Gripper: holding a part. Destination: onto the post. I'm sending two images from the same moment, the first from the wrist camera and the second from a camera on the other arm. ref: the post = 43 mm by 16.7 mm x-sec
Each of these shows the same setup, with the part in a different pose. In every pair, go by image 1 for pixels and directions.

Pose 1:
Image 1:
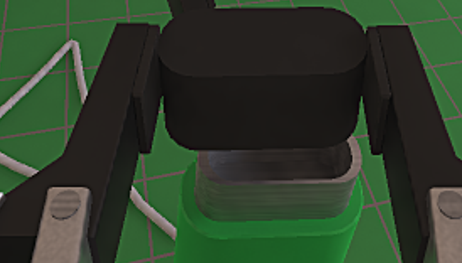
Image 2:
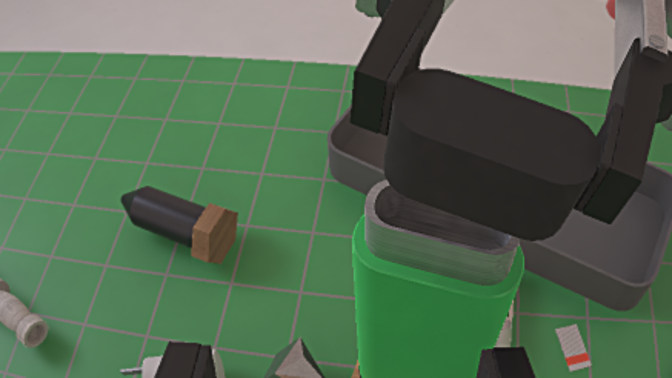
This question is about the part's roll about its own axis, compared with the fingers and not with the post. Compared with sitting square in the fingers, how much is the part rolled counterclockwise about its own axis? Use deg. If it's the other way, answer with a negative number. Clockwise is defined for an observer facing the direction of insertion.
2
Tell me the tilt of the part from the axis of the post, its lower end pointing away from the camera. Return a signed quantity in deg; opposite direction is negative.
-1
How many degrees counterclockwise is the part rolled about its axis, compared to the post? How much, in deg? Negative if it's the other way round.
-3
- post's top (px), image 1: (281,152)

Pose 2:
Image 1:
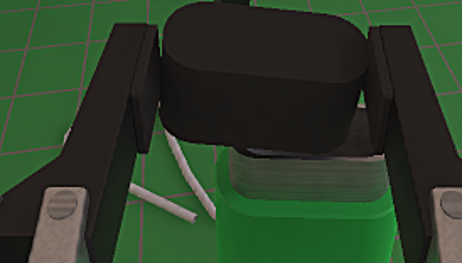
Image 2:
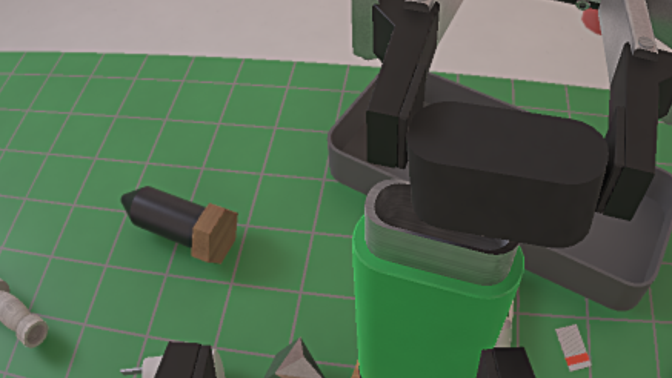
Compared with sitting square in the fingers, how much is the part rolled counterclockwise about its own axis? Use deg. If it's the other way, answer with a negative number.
-1
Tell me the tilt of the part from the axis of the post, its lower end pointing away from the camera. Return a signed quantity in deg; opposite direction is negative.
0
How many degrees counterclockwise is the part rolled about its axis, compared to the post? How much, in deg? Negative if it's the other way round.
1
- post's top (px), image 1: (312,129)

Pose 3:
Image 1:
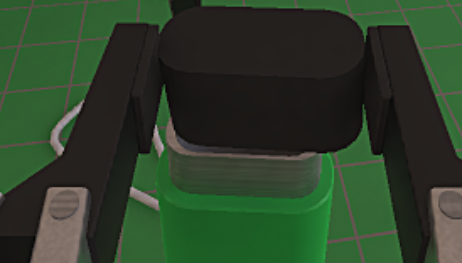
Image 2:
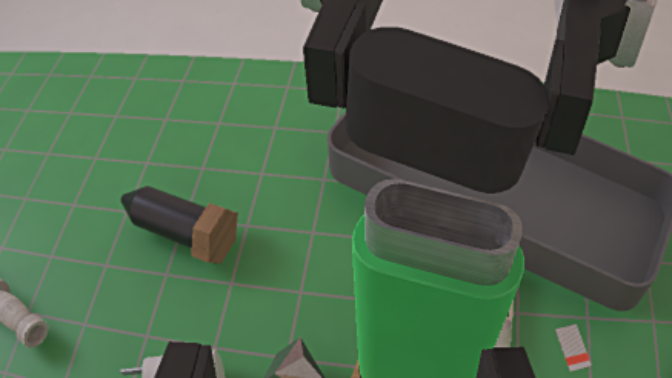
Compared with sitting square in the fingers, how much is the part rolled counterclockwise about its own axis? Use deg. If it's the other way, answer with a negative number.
-7
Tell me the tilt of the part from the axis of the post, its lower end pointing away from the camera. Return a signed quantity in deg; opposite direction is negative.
0
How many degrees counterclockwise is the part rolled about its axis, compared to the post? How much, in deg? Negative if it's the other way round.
-4
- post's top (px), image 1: (245,129)
